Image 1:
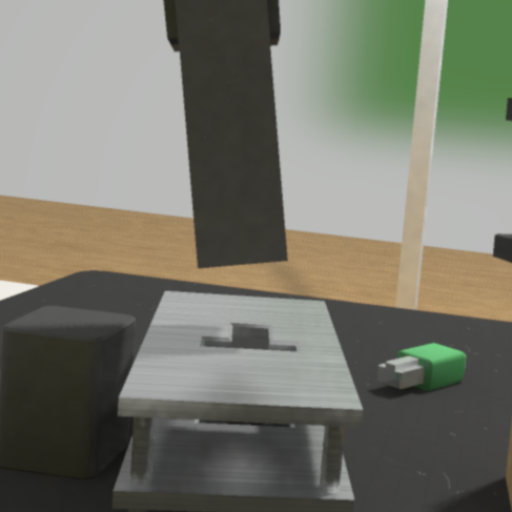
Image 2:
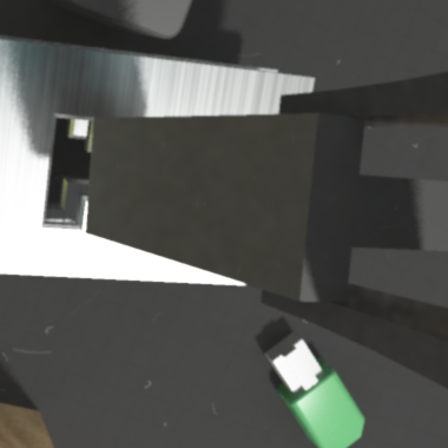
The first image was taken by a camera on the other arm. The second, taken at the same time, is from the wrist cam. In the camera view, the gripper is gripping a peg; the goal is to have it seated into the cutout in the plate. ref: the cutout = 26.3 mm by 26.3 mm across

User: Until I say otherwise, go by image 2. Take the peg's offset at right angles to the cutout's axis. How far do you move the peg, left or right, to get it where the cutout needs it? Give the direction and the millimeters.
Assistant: 4 mm left
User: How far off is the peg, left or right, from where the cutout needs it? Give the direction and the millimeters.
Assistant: 4 mm right
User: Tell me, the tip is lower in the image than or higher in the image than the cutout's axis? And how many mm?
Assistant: higher, 3 mm
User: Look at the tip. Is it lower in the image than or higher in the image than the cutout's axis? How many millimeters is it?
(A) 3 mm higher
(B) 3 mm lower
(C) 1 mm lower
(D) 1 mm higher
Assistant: A
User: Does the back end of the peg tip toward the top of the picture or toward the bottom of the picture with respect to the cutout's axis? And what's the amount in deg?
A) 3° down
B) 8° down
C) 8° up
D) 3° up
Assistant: C
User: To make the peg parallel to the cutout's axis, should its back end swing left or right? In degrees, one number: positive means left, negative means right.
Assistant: 8
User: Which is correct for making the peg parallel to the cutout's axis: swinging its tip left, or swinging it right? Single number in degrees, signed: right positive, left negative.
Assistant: 8
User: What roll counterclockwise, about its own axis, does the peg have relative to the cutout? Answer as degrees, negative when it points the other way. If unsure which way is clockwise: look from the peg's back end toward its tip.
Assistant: 0
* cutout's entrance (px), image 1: [250, 335]
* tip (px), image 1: [243, 261]
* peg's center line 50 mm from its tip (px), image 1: [229, 91]
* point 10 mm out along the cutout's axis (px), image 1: [253, 302]
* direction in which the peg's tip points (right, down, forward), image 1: [0.08, 1.00, 0.03]
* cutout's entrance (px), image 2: [103, 176]
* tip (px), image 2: [142, 179]
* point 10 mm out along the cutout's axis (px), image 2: [113, 184]
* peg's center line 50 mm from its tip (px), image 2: [259, 195]
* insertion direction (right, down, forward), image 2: [-0.26, -0.26, 0.93]
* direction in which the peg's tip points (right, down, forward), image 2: [-0.38, -0.11, 0.92]
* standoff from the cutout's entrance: 21 mm
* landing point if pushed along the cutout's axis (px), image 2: [117, 162]
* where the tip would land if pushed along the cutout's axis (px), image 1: [238, 332]
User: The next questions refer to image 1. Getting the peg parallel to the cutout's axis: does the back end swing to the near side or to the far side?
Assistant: near side
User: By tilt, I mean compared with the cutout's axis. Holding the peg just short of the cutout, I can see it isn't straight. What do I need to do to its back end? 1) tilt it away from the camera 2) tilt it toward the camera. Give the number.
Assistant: 2
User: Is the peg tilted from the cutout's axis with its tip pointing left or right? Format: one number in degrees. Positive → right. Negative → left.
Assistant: 9
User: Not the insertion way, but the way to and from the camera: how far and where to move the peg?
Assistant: 3 mm closer to the camera
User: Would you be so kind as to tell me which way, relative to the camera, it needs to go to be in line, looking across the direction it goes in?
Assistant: Toward the camera
